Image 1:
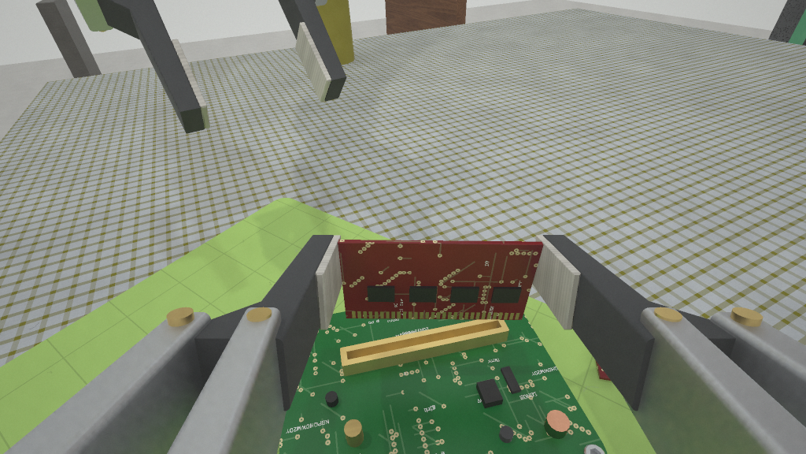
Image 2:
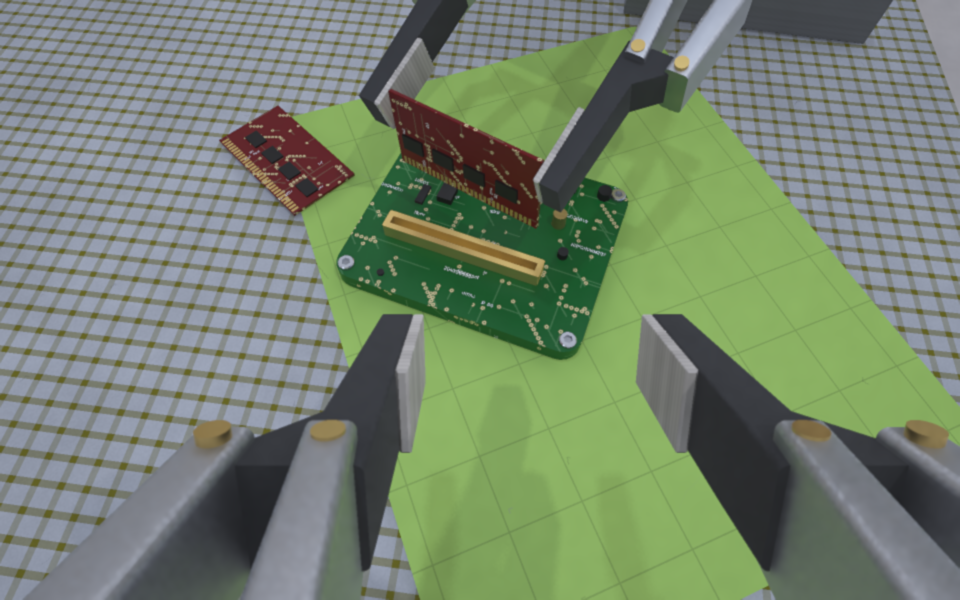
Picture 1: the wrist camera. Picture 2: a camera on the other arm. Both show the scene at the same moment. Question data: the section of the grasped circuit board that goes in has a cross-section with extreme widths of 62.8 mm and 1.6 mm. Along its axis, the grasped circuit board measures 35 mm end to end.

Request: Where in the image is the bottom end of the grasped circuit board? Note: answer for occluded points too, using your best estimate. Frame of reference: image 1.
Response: (433, 317)
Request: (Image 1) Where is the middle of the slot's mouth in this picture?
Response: (425, 339)
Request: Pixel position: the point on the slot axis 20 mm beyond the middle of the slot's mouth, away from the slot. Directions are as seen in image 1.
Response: (426, 306)
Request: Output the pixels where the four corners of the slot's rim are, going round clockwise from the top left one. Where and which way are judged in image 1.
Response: (346, 351), (498, 320), (501, 327), (347, 359)
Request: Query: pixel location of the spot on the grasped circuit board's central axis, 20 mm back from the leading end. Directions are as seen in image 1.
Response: (437, 277)
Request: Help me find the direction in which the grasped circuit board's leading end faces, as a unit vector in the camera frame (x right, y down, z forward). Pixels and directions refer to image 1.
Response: [-0.01, 0.80, 0.59]
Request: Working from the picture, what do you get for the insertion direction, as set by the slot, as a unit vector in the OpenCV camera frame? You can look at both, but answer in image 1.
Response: [0.03, 0.80, 0.60]
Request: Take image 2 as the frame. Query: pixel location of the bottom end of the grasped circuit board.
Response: (467, 192)
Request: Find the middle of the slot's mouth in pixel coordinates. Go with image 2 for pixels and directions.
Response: (462, 242)
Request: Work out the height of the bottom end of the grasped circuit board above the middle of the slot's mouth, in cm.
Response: 2.27
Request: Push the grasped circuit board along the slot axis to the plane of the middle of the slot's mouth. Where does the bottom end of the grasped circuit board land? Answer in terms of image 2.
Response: (468, 227)
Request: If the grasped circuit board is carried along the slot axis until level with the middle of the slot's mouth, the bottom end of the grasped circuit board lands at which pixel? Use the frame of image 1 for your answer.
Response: (432, 355)
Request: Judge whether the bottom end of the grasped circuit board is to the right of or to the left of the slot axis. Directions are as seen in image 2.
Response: Right
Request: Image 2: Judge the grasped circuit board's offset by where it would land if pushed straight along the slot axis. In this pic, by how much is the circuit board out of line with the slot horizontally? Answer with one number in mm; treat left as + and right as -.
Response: -2.7 mm
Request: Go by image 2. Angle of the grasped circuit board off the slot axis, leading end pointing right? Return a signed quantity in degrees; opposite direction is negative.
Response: +2
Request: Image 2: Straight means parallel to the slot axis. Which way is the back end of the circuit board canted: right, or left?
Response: It's canted left.
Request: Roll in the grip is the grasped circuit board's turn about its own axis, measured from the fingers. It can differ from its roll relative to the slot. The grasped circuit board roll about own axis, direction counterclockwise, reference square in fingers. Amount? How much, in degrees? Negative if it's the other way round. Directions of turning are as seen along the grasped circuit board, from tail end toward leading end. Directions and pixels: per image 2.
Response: 0
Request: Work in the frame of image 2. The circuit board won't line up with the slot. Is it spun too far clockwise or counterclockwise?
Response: It's spun 13° too far clockwise.
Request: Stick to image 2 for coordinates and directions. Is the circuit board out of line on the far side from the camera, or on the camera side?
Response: On the far side from the camera, 7.8 mm.
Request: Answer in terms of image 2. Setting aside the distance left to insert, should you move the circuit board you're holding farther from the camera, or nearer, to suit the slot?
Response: Nearer
